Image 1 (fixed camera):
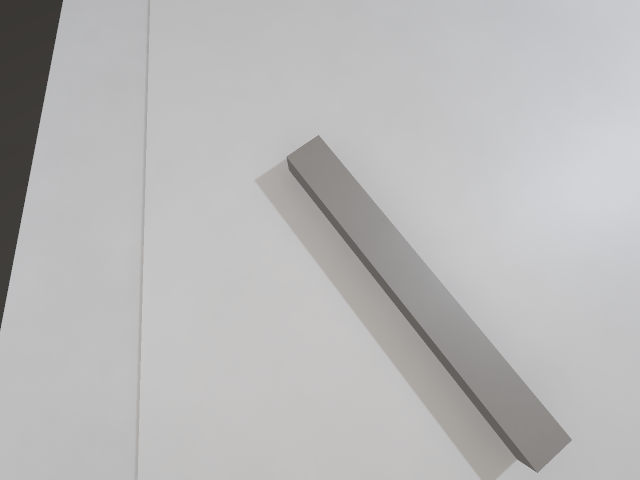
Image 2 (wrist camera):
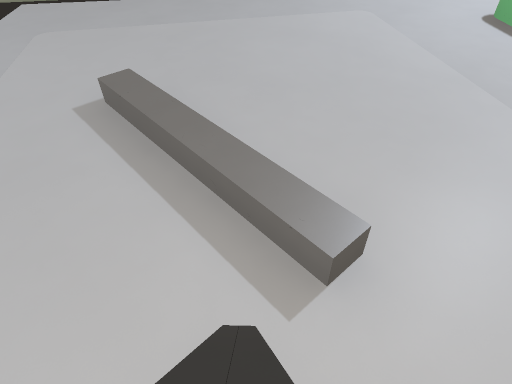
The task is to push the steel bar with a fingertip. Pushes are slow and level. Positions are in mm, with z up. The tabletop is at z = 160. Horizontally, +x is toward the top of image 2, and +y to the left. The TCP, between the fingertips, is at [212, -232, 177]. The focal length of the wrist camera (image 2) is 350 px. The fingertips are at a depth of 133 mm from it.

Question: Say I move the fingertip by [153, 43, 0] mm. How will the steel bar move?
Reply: It slides along with almost no turn.
